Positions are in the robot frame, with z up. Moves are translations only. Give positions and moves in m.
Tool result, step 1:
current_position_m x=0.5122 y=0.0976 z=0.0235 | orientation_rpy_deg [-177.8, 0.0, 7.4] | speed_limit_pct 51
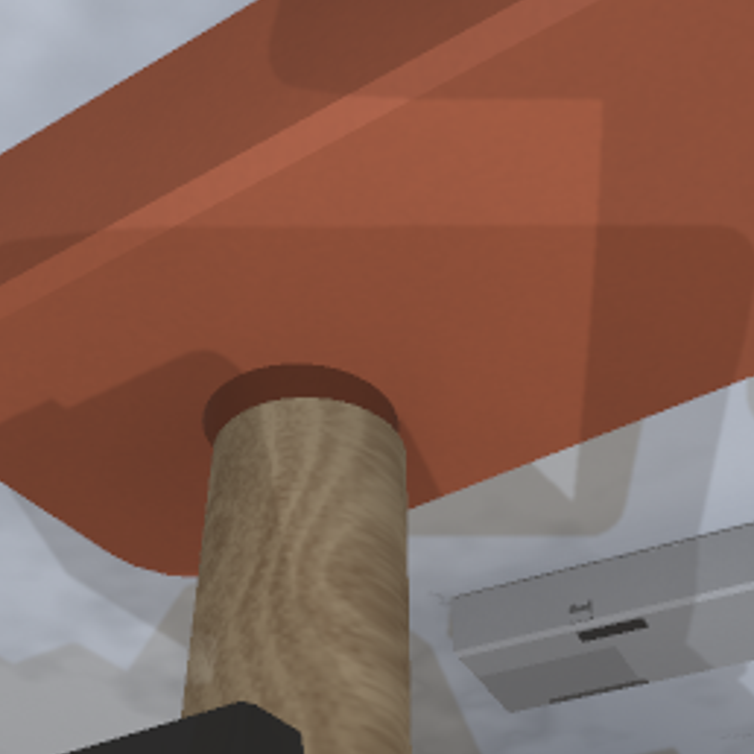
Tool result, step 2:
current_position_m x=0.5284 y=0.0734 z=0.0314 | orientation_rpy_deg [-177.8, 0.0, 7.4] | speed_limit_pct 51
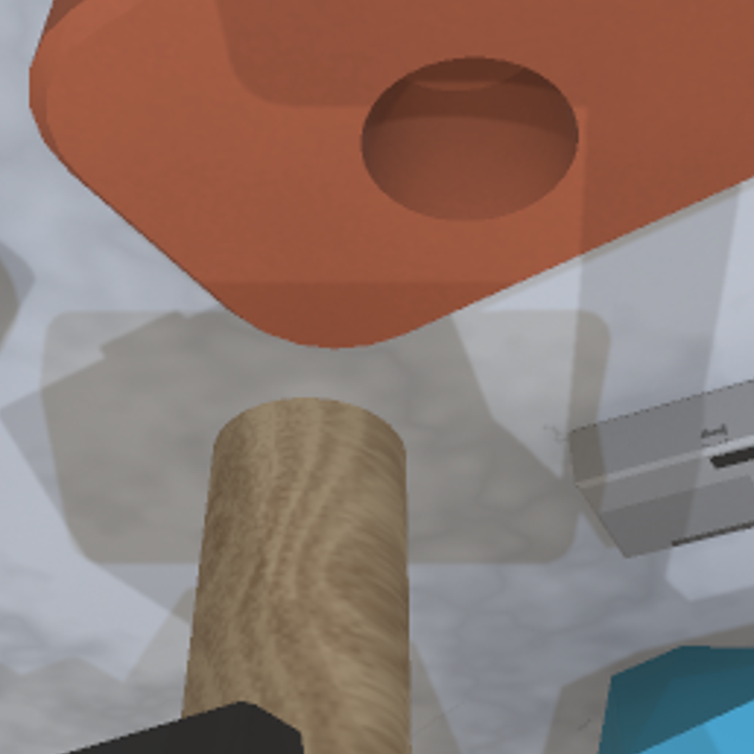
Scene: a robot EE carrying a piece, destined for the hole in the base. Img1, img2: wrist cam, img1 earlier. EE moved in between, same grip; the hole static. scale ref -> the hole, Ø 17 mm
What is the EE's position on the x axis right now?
0.5284

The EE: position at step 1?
x=0.5122 y=0.0976 z=0.0235

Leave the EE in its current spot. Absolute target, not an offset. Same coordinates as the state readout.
x=0.5284 y=0.0734 z=0.0314

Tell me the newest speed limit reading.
51%
